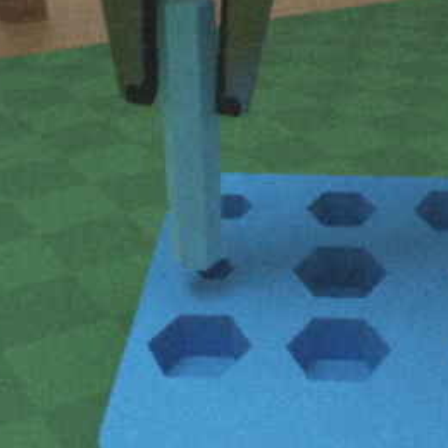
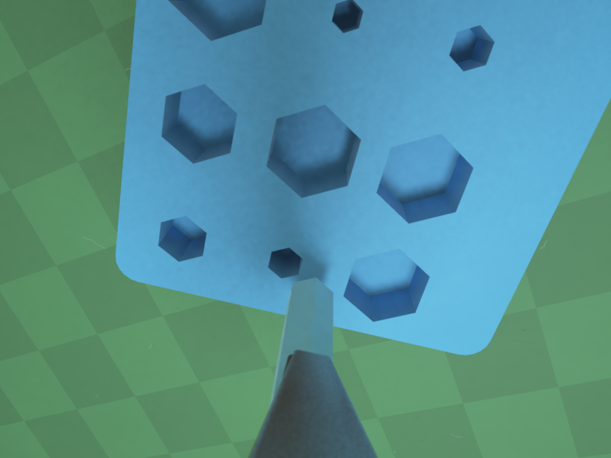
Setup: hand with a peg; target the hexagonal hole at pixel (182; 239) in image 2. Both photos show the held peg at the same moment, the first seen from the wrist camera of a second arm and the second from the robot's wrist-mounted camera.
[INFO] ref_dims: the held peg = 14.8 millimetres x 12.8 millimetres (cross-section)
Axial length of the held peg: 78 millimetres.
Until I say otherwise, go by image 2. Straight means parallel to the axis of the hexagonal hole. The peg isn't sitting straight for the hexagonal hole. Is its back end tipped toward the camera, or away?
Toward
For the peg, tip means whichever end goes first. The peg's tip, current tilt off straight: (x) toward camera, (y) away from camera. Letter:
y
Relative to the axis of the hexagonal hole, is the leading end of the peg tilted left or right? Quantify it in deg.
right, 1 deg
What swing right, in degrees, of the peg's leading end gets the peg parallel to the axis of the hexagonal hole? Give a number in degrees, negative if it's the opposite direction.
-1
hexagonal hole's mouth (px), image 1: (228, 206)
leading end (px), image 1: (197, 258)
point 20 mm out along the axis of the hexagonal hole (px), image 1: (224, 154)
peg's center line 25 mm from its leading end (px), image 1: (193, 184)
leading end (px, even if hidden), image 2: (310, 296)
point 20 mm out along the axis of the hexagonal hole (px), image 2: (162, 269)
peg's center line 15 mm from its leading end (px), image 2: (307, 323)
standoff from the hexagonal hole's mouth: 11.1 mm
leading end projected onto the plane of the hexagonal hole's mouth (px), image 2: (311, 278)
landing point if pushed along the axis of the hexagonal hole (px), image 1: (200, 288)
